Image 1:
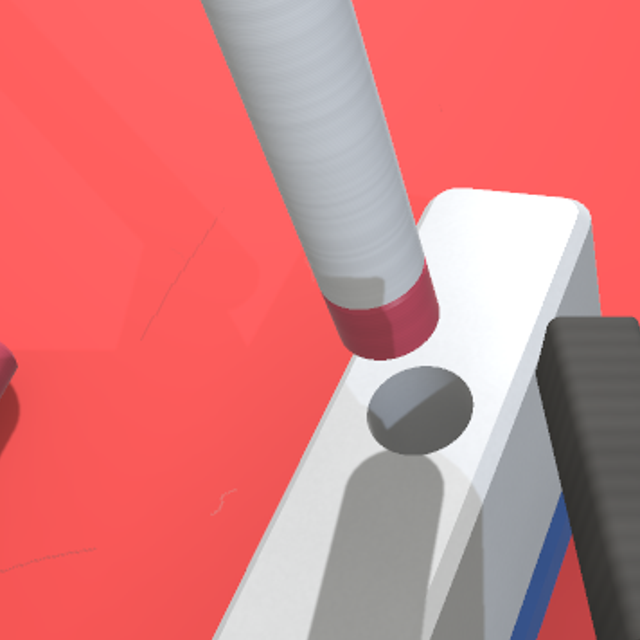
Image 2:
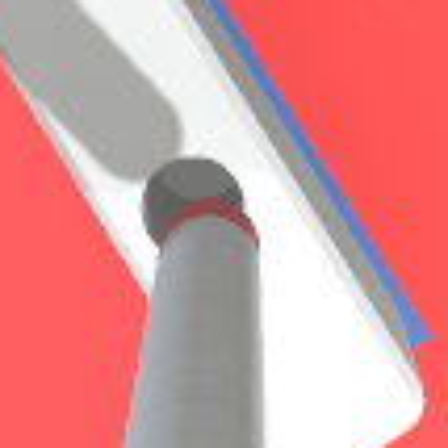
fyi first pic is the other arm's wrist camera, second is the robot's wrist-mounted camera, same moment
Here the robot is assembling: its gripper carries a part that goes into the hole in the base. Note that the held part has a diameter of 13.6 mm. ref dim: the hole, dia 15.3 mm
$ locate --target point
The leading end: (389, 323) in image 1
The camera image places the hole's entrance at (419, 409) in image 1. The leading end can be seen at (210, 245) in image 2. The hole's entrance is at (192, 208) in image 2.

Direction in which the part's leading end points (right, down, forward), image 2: [0.00, 0.00, 1.00]
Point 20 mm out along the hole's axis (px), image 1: (388, 320)
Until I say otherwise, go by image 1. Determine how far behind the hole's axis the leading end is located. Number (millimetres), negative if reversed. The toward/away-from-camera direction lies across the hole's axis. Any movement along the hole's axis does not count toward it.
3
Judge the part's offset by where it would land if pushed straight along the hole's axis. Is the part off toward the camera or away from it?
away
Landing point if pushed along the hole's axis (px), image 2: (212, 216)
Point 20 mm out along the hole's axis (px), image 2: (188, 244)
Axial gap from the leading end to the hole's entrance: 16 mm
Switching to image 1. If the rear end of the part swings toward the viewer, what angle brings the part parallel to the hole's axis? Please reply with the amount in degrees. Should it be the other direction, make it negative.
0.0
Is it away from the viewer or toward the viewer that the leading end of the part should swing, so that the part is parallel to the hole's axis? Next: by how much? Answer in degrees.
0.0°
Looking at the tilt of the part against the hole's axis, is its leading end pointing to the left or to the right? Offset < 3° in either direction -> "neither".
neither
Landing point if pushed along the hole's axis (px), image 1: (414, 393)
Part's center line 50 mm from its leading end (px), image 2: (201, 367)
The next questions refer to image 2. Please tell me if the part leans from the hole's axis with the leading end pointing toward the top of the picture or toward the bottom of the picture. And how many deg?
0.0°
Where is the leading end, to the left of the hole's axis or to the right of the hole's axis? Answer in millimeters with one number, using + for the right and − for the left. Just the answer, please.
3
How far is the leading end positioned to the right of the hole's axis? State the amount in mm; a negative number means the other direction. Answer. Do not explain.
3
